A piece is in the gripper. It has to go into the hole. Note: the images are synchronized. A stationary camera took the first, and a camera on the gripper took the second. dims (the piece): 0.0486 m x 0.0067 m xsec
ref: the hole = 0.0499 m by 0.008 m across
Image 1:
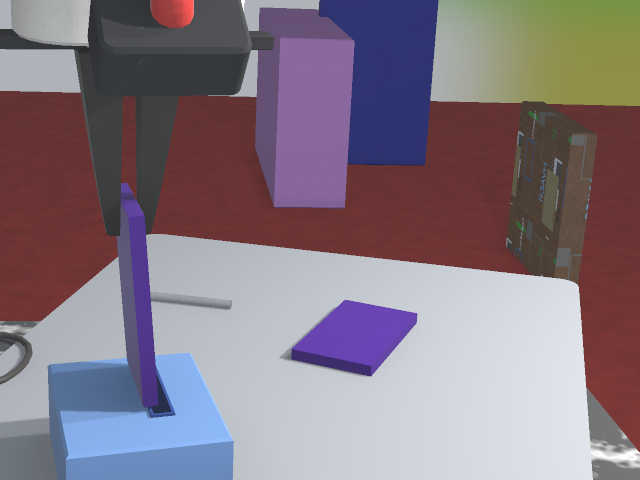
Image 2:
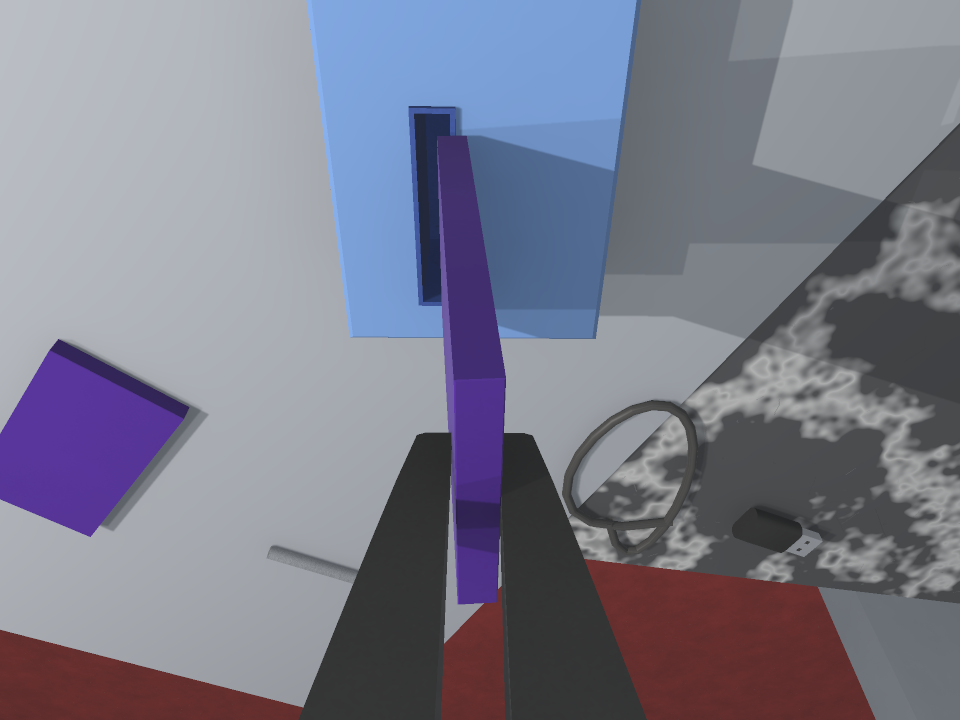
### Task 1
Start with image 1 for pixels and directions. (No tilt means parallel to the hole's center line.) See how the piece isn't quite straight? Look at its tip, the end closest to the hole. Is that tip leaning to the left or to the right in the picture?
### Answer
Right
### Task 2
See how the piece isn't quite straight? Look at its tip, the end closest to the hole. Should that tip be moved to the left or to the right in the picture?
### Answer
Left
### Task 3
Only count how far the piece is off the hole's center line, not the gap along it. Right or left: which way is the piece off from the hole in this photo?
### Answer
It's off to the left.
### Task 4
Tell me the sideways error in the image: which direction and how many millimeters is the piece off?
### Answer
Left, 4.9 mm
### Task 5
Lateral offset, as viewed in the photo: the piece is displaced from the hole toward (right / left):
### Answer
Left
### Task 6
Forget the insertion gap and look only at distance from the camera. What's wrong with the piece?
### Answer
Too far from the camera.
